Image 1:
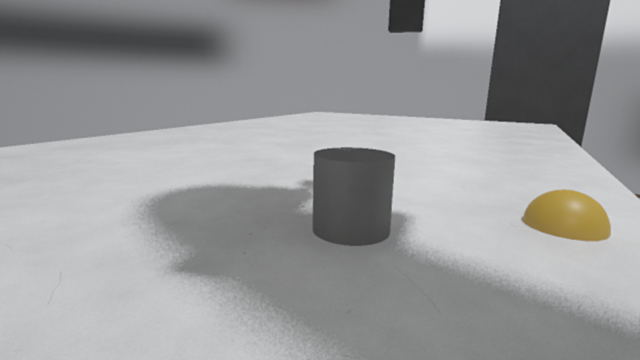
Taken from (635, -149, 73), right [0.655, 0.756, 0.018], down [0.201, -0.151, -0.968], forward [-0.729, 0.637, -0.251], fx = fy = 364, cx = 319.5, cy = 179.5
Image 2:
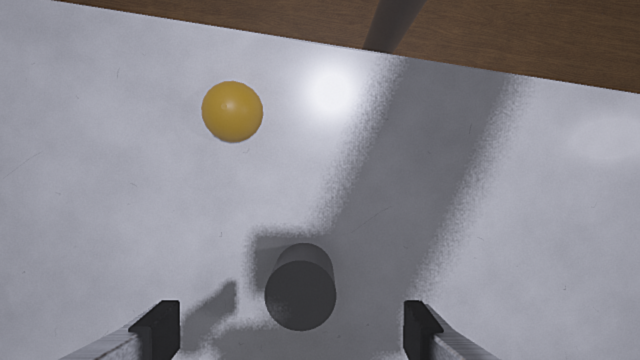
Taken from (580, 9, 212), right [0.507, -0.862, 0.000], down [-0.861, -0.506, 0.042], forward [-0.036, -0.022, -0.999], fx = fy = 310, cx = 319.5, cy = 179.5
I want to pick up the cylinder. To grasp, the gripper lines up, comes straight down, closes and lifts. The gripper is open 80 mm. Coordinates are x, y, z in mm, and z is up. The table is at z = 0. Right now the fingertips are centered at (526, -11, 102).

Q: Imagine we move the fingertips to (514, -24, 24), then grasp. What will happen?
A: It's held firmly, and lifts cleanly.

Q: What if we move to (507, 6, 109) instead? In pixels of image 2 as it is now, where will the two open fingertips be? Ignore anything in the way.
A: (102, 355) and (338, 355)

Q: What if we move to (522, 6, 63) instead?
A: (182, 271) and (347, 272)

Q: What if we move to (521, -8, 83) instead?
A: (188, 305) and (378, 306)

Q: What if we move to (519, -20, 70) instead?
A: (220, 310) and (392, 311)

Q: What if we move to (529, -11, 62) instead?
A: (221, 276) and (384, 277)

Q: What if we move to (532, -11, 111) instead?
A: (177, 322) and (419, 322)

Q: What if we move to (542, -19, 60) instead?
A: (248, 260) and (410, 260)
